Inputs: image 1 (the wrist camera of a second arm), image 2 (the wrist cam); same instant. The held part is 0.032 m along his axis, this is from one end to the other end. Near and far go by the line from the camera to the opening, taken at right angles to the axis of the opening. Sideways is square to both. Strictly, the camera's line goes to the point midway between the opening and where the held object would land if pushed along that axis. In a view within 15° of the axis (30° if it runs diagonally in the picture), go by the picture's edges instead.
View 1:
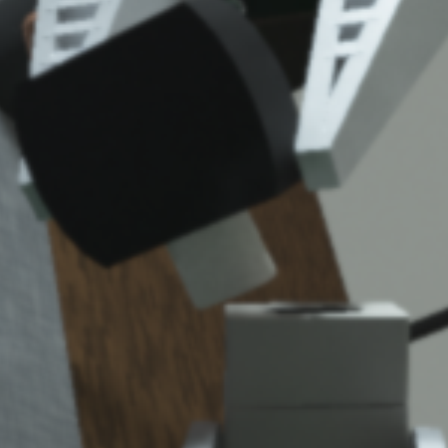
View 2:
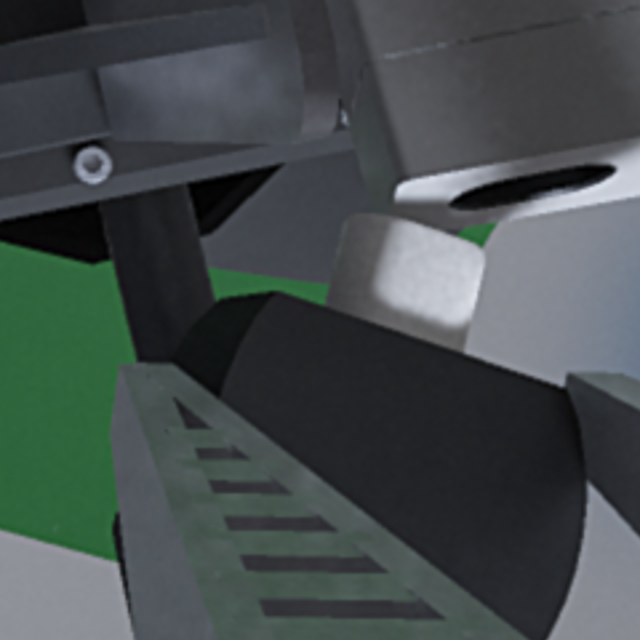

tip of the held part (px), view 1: [236, 291]
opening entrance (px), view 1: [314, 310]
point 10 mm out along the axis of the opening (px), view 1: [315, 225]
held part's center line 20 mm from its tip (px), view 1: [162, 137]
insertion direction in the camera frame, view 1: [-0.01, 1.00, -0.02]
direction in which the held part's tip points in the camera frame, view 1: [0.41, 0.90, 0.11]
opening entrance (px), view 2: [531, 187]
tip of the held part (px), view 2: [415, 234]
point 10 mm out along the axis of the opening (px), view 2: [571, 310]
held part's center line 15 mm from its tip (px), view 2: [372, 419]
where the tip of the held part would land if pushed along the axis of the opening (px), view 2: [407, 208]
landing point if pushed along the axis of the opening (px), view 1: [236, 310]

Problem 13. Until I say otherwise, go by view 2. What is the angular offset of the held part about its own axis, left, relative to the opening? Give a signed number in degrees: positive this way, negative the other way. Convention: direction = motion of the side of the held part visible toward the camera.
-27

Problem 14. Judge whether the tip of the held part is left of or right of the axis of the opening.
left

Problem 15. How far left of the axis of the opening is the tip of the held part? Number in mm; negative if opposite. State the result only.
9

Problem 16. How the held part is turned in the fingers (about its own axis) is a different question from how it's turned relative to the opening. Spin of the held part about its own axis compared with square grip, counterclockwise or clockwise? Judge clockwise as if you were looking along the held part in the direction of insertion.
clockwise

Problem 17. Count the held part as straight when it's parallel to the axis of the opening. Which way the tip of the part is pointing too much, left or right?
It points too much to the right.

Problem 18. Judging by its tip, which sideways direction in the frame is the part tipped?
Right
